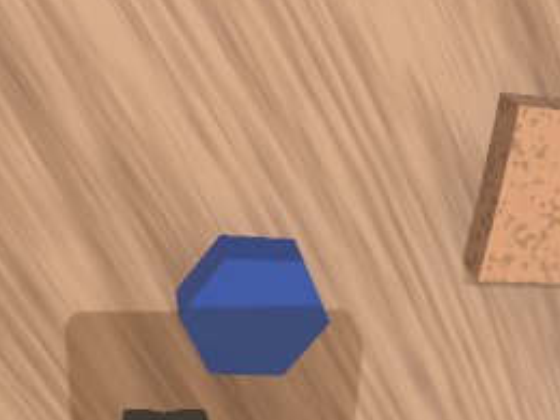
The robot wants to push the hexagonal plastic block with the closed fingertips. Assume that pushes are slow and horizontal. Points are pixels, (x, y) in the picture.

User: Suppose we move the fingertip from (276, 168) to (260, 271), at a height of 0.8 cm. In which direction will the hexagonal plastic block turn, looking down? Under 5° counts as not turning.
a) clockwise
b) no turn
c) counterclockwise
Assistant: b

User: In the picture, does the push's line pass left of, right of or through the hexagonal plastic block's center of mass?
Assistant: Through it

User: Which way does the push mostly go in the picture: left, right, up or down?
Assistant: down
